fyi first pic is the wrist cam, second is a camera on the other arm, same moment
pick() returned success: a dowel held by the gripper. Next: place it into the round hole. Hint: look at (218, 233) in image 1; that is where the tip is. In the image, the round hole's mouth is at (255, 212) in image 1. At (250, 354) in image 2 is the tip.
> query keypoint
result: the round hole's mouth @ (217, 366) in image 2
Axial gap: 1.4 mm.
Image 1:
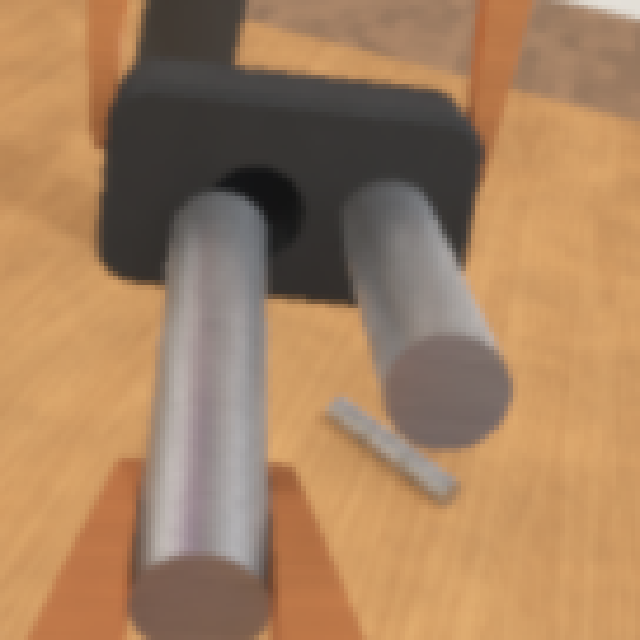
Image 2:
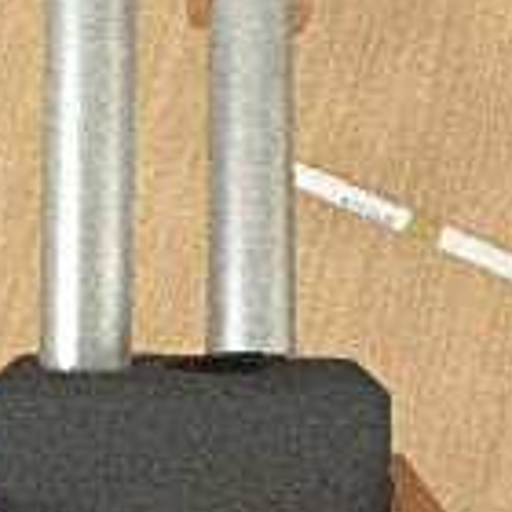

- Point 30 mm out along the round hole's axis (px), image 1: (259, 287)
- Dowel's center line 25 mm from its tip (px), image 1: (213, 330)
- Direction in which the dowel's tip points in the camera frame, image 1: [0.03, -0.44, 0.90]
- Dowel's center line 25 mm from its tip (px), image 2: (250, 184)
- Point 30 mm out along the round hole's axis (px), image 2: (221, 154)
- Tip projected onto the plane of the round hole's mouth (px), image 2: (250, 363)
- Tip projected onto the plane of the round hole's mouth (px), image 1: (218, 230)
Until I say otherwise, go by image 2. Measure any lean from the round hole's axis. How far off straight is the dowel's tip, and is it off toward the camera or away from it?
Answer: 10°, toward the camera
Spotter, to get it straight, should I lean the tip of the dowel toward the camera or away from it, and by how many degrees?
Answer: Away from the camera, 10°
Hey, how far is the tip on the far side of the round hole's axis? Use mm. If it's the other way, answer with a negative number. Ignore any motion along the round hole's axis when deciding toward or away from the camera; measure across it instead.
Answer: 4
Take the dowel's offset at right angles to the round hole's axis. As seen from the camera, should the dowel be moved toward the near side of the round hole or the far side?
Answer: near
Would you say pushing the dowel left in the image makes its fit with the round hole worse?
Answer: No
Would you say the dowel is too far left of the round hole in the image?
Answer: No
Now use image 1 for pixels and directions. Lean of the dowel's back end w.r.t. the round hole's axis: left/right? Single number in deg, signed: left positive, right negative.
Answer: 1
